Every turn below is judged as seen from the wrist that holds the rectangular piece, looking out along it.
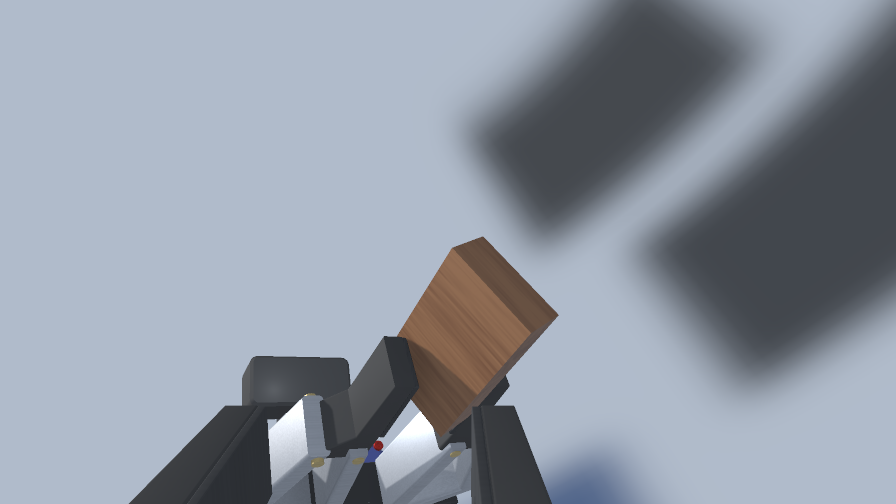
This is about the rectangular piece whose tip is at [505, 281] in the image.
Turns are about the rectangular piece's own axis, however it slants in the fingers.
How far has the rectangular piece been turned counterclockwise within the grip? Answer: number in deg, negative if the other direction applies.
-28.1
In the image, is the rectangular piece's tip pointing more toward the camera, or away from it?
Toward
